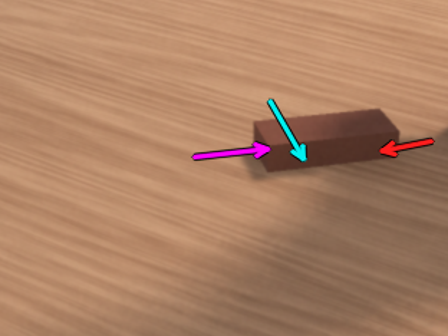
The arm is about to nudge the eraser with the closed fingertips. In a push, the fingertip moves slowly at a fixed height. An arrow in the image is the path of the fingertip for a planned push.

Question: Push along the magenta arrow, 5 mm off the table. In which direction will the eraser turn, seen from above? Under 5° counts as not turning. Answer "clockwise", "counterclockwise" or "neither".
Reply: neither
